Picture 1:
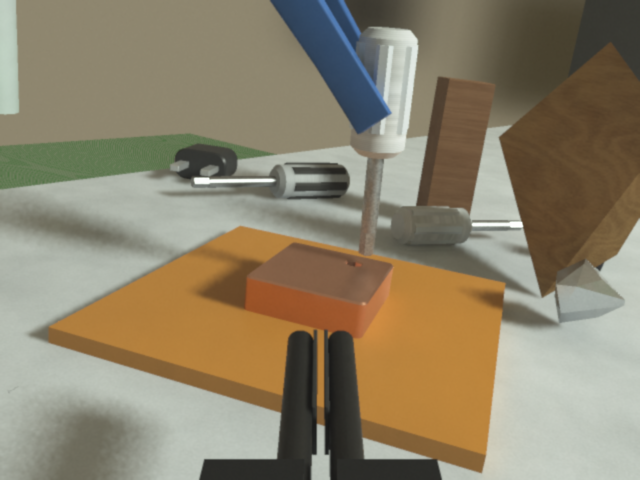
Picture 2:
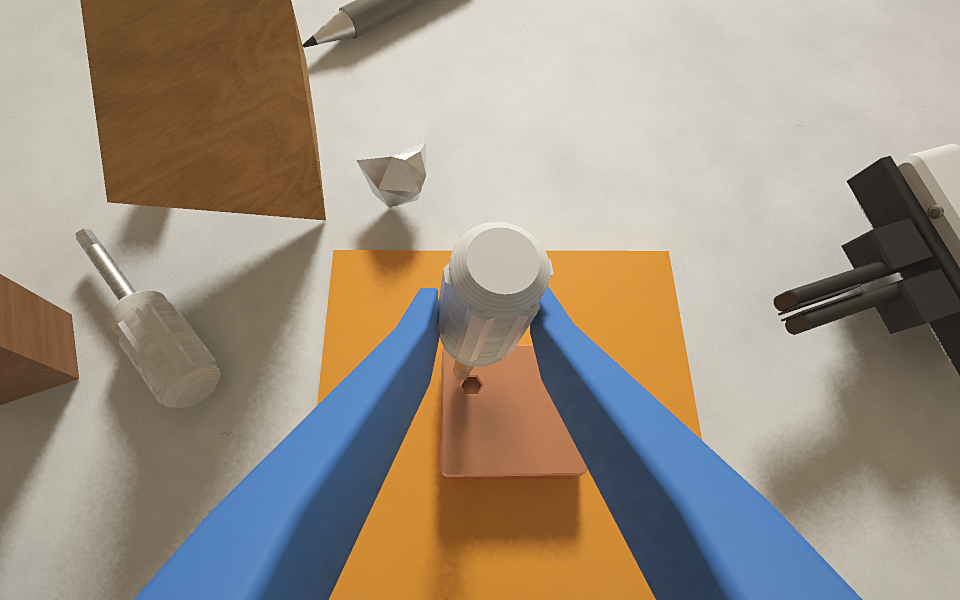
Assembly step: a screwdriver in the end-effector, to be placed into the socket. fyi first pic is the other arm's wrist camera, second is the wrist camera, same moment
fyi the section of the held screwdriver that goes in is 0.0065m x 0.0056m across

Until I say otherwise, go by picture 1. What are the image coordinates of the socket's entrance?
[353, 263]
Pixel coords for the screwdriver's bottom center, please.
[365, 253]
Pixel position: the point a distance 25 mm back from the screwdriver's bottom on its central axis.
[372, 195]
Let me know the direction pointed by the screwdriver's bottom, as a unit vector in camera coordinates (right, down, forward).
[-0.07, 0.93, 0.37]
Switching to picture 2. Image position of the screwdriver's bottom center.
[461, 371]
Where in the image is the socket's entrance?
[471, 385]
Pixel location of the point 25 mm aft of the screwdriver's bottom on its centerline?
[469, 350]
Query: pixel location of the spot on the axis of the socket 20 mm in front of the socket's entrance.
[472, 369]
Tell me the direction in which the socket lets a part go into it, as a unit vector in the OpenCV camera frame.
[-0.03, 0.40, 0.92]
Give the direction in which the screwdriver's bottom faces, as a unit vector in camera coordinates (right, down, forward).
[-0.12, 0.38, 0.92]
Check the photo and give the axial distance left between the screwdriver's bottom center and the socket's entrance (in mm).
4.0
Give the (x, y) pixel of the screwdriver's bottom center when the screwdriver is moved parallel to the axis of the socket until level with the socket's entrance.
[461, 374]
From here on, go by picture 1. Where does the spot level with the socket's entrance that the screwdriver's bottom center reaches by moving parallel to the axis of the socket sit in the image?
[364, 262]
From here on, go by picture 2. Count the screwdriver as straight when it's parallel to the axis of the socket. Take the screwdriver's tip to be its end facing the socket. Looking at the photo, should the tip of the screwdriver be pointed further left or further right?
It should be pointed further right.
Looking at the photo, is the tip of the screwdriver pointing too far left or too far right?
It's pointing too far left.
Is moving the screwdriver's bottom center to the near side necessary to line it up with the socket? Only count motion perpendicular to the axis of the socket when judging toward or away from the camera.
Yes
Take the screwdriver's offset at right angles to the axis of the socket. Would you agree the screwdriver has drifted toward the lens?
No
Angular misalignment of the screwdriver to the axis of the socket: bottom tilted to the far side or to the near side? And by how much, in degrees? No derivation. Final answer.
1° to the far side
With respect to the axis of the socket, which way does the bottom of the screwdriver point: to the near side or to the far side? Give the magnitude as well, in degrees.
1° to the far side
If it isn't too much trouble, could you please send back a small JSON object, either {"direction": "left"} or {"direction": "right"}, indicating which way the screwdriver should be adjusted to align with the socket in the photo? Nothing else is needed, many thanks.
{"direction": "right"}
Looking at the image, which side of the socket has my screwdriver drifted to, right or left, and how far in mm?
Left, 3.6 mm
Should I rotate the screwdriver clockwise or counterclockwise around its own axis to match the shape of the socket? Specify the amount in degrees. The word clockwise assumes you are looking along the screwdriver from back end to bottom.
0°
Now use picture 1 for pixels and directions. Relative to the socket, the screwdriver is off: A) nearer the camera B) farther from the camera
B
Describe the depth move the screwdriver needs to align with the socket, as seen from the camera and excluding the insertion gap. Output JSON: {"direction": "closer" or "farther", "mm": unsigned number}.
{"direction": "closer", "mm": 2.6}
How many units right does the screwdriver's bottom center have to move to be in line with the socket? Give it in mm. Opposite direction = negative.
-4.4
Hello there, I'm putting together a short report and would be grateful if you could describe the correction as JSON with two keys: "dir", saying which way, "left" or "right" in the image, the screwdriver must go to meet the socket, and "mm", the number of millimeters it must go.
{"dir": "left", "mm": 4.4}
